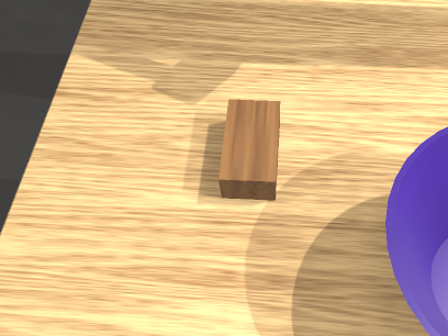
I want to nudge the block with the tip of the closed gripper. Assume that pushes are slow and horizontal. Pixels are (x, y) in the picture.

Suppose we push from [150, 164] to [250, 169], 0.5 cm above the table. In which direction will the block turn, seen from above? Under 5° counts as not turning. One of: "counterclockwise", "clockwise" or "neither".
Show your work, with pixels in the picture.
In the picture, it goes mostly right.
The center of mass is at [251, 148]. Projected to the push's height, it's at [252, 154].
The push's line passes below the center of mass.
Pushing right, below the center of mass, turns it counterclockwise.
Answer: counterclockwise
